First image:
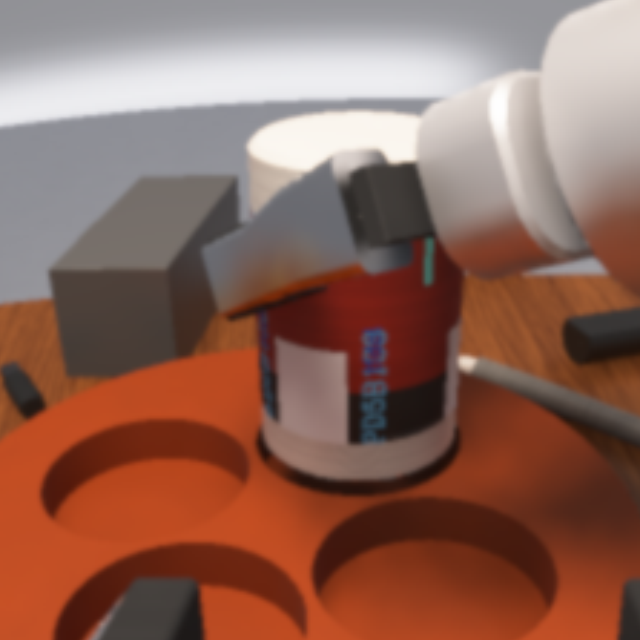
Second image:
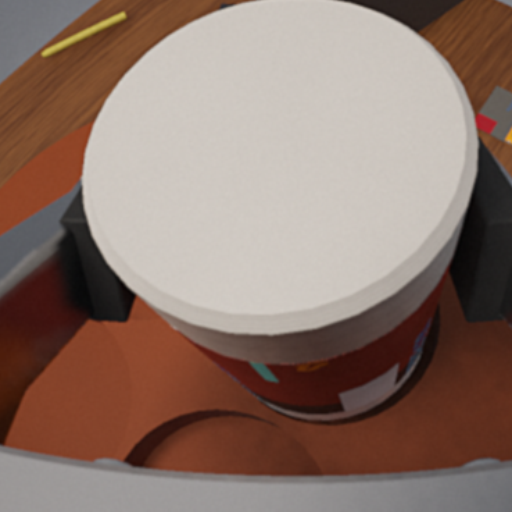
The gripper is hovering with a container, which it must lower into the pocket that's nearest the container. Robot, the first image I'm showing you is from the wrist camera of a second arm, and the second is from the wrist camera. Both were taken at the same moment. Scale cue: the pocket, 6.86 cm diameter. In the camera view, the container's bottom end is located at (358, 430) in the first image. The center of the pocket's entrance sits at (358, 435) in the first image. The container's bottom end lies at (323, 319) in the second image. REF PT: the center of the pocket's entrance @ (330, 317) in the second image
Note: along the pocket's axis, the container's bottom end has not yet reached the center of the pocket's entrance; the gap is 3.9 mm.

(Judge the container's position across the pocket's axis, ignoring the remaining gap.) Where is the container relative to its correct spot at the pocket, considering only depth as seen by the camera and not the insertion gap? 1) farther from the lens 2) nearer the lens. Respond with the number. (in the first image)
2
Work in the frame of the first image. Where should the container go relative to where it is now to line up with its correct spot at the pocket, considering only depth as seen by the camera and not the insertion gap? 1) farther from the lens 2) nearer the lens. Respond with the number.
1
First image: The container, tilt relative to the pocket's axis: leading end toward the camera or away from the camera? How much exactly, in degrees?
0°
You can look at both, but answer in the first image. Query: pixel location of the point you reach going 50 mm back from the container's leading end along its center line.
(359, 291)
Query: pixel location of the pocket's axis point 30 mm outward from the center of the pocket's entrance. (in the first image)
(358, 356)
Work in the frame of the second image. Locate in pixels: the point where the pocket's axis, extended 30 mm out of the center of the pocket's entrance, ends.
(322, 284)
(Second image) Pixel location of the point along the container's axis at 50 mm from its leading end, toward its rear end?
(305, 255)
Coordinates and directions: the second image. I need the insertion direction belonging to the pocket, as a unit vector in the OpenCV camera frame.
[0.13, 0.58, 0.80]
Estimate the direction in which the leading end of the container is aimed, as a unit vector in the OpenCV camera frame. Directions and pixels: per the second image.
[0.13, 0.58, 0.80]
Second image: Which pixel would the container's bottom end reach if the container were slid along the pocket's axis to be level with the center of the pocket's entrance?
(324, 323)
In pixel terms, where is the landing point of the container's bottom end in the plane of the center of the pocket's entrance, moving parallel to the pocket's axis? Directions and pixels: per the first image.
(358, 440)
